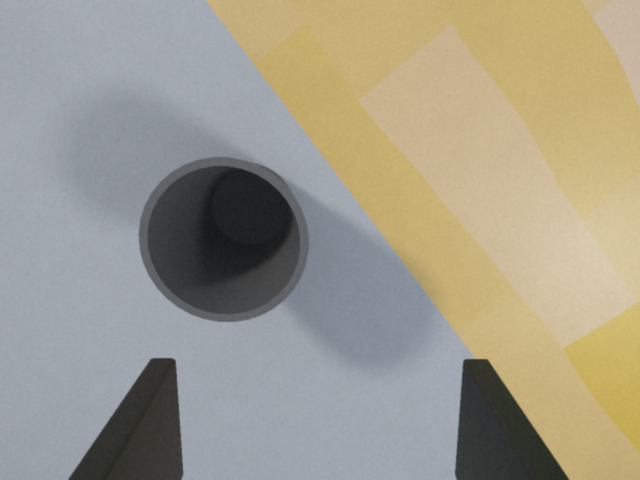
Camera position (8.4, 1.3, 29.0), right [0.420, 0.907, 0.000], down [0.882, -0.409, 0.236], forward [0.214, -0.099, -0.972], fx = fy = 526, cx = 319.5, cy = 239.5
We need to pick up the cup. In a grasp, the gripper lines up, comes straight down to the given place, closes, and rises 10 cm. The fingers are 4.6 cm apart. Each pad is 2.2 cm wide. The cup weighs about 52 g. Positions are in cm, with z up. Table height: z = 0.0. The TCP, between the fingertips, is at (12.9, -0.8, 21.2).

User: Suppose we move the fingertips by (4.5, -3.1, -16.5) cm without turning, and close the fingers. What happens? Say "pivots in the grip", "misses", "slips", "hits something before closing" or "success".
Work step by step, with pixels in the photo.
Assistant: Open fingertips: (255, 326) and (348, 326)
Their height above the table: 4.7 cm
Way in: clear.
Between the pads: nothing. They close 0.8 cm to the side of it.
Answer: misses

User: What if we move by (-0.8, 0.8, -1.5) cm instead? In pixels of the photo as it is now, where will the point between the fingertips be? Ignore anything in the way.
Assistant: (341, 321)

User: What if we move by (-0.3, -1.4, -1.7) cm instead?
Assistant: (249, 382)

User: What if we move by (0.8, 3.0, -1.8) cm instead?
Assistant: (475, 339)

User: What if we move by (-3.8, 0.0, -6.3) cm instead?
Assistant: (259, 168)

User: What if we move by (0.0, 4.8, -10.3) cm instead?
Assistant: (444, 198)
